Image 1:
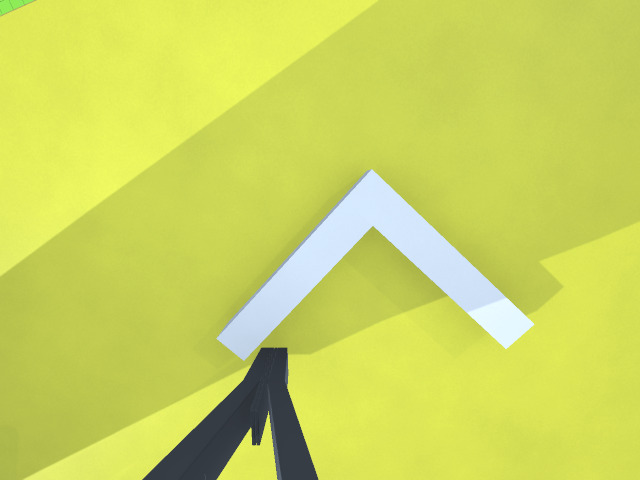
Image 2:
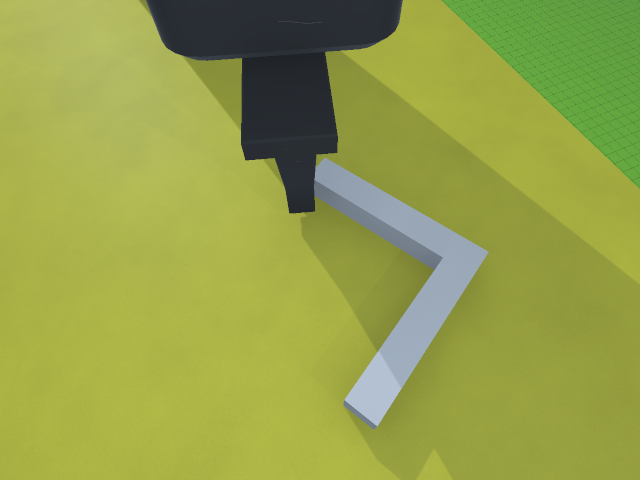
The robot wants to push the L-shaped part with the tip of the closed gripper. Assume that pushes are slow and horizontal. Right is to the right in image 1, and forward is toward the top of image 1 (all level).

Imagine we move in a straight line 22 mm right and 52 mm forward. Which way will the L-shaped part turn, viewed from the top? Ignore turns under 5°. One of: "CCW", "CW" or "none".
CW

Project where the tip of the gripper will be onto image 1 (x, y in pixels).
[324, 245]

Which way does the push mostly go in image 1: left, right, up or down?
up
